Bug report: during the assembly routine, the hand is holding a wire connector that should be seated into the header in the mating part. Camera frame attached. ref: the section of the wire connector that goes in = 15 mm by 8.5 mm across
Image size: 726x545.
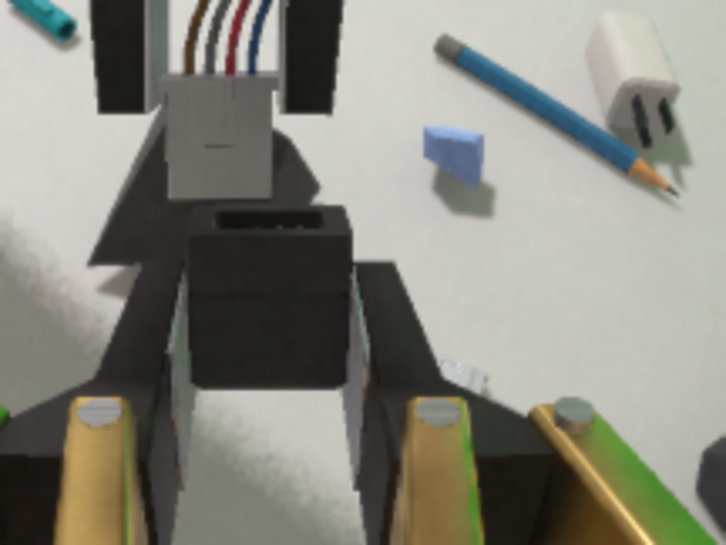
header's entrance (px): (268, 218)
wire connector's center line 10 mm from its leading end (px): (220, 126)
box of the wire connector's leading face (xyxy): [167, 186, 272, 200]
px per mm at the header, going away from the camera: 1.9
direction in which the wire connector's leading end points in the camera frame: [0.00, 0.91, 0.42]
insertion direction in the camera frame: [0.00, 0.91, 0.42]
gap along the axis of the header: 2.8 mm
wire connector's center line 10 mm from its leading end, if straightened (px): (220, 126)
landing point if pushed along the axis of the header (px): (222, 211)
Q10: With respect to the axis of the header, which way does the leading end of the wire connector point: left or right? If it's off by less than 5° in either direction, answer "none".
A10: none
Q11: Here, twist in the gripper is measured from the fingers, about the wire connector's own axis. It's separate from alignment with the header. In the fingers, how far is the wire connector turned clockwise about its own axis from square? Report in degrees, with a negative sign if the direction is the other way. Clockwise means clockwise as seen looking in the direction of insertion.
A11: 0
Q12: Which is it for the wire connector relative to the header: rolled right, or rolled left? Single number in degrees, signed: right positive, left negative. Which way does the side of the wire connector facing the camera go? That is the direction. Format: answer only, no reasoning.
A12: 0
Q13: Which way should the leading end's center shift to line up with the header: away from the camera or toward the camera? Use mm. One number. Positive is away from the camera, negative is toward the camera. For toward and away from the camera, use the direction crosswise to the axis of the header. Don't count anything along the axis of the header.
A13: -4.5
